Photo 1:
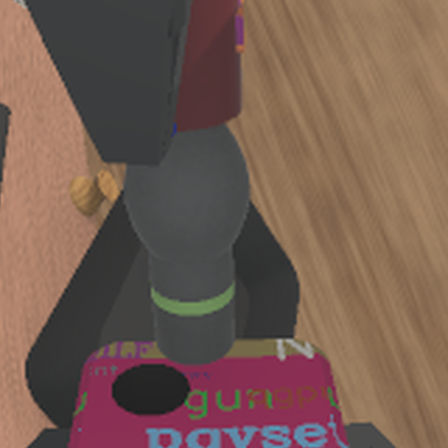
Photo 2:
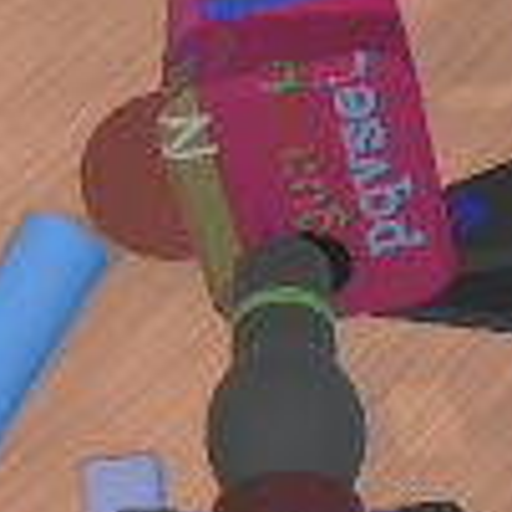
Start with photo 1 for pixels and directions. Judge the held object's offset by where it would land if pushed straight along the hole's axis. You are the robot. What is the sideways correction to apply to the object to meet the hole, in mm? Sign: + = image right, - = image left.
-5.5 mm

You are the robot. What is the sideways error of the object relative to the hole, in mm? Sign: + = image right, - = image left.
+5.5 mm

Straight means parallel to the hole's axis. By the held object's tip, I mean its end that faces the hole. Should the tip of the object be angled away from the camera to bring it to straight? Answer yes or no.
yes

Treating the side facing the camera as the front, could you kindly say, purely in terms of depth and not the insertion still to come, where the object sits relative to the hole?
Behind it

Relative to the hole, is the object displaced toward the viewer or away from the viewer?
Away from the viewer

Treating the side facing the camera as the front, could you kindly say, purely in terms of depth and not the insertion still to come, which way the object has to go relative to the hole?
Toward the front
